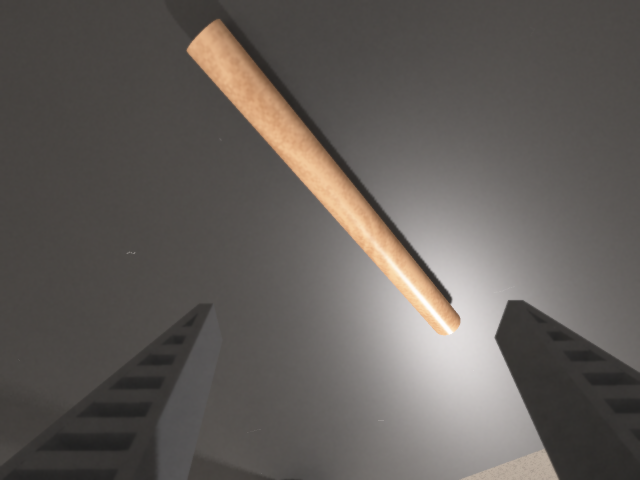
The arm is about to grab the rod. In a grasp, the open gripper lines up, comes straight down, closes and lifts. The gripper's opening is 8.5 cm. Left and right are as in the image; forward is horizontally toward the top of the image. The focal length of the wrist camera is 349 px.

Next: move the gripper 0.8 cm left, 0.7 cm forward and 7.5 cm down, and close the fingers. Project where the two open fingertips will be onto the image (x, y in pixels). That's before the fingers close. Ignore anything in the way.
[238, 194] and [418, 191]

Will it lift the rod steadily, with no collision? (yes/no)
no

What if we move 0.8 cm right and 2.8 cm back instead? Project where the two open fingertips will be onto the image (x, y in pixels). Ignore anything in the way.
[253, 379] and [501, 377]
